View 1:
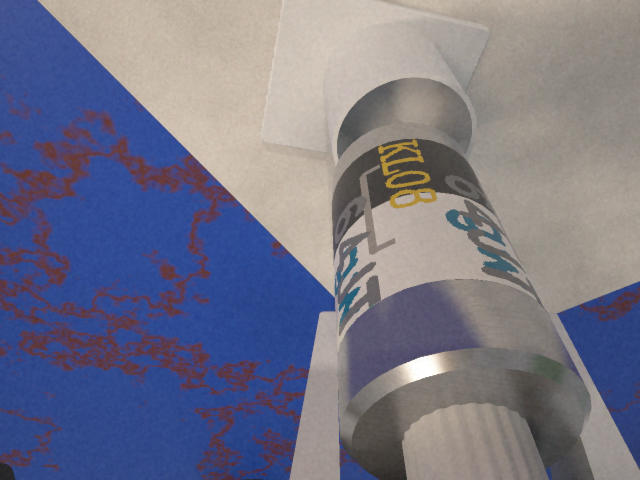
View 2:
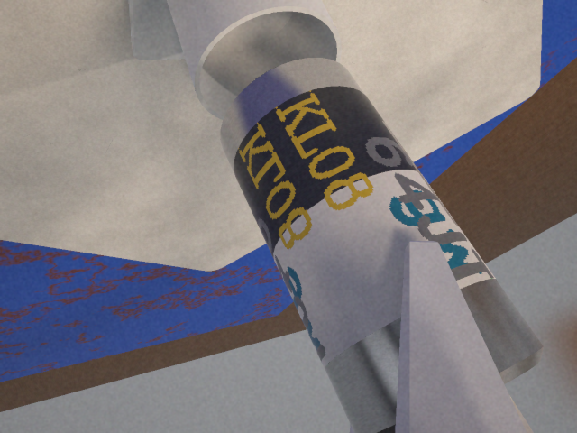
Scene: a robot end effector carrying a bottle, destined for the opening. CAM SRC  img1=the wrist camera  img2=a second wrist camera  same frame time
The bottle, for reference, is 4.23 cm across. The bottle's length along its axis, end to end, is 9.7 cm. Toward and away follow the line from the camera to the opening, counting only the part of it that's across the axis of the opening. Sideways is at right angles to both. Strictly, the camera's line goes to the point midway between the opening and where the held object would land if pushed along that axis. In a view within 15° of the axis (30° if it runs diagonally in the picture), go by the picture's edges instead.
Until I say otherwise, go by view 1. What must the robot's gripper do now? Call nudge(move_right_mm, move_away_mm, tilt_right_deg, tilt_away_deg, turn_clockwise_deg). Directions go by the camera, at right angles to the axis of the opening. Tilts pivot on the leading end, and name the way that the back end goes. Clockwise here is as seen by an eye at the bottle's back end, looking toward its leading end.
nudge(5.8, 0.5, 1, 6, 0)
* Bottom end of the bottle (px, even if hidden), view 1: x=399, y=183
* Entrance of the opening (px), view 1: x=404, y=142
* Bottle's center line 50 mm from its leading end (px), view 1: x=427, y=295
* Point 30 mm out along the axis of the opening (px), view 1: x=423, y=195
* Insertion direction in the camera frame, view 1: [-0.06, -0.67, 0.74]
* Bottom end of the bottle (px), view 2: x=286, y=114
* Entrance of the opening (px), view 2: x=270, y=73
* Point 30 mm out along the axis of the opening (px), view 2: x=301, y=147
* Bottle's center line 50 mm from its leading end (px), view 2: x=370, y=259
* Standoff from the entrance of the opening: 21.1 mm
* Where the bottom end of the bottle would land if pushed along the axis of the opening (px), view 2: x=265, y=62
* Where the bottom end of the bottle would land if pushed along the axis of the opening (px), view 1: x=387, y=147
